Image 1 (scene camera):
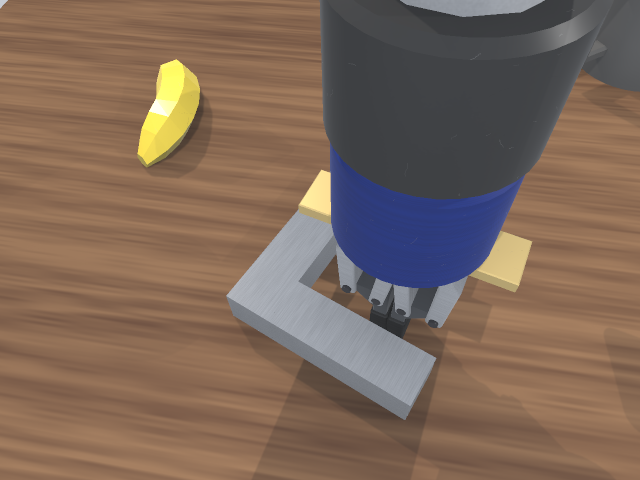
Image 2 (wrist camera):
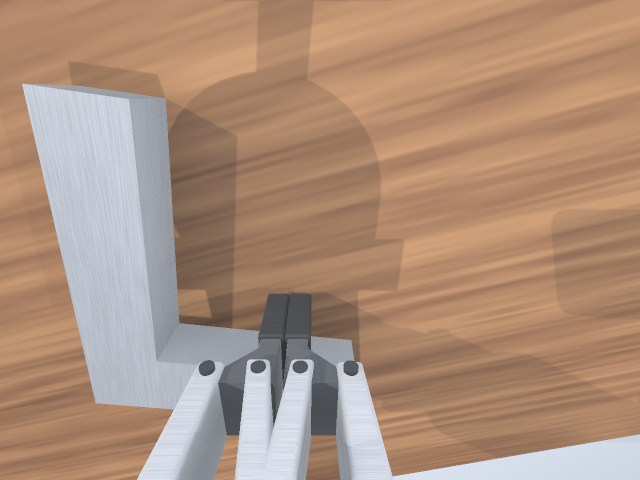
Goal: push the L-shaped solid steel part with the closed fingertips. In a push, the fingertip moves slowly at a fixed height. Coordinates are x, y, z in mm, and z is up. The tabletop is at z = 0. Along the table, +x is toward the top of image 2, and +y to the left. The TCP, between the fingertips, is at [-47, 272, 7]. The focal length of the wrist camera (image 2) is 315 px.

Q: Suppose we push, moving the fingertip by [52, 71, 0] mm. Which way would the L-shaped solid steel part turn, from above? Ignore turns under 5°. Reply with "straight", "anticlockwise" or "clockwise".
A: anticlockwise

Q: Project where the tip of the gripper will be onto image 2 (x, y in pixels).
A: [87, 203]

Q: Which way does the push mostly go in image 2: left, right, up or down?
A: left

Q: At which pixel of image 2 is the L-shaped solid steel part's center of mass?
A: [185, 314]

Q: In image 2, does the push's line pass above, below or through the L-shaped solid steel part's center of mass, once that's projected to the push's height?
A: Above it
